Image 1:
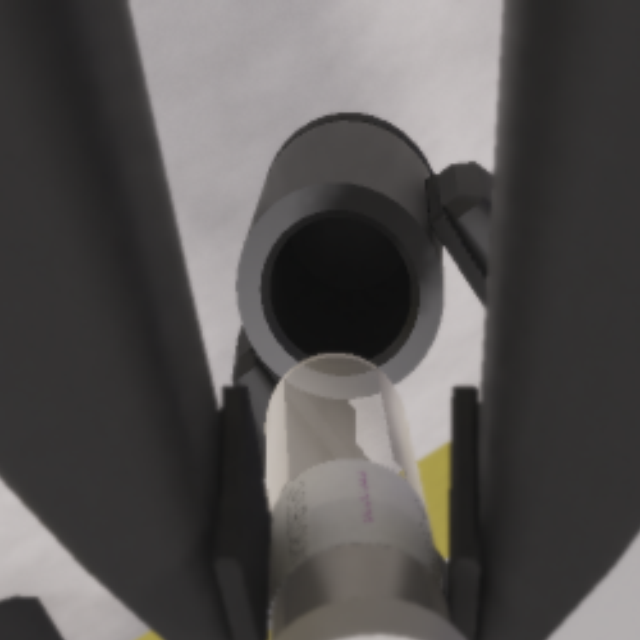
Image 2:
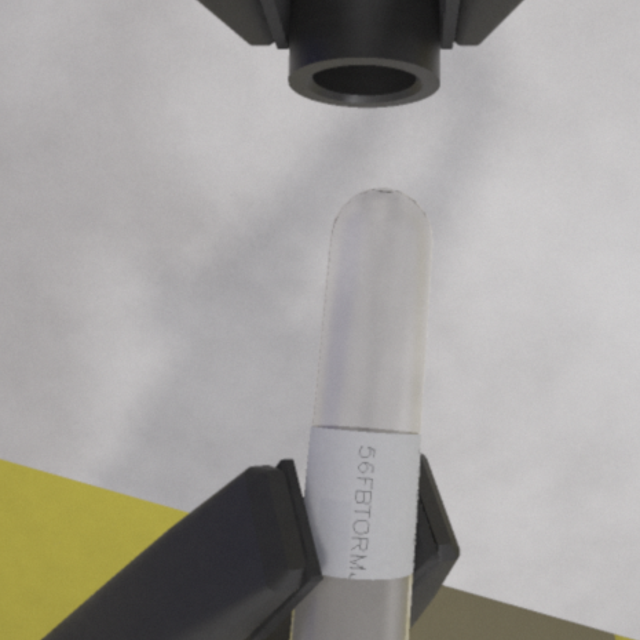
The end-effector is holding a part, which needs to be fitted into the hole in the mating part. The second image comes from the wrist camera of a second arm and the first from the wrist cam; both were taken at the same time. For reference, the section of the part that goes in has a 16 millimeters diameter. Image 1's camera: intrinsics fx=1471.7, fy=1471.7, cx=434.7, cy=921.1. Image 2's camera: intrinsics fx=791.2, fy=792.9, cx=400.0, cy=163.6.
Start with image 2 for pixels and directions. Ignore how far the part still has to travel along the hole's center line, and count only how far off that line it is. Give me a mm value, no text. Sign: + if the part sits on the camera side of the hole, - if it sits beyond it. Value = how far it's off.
5.2
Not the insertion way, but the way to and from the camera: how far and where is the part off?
5.2 mm too close to the camera
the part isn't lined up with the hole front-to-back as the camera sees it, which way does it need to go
back, away from the camera
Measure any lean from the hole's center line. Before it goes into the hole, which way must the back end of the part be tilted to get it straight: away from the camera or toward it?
The back end must be tilted 3° away from the camera.
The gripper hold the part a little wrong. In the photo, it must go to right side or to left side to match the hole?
Left side
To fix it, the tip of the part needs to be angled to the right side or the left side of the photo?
It needs to be angled to the left side.
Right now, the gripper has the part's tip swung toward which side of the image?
Right
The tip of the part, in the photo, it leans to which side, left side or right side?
right
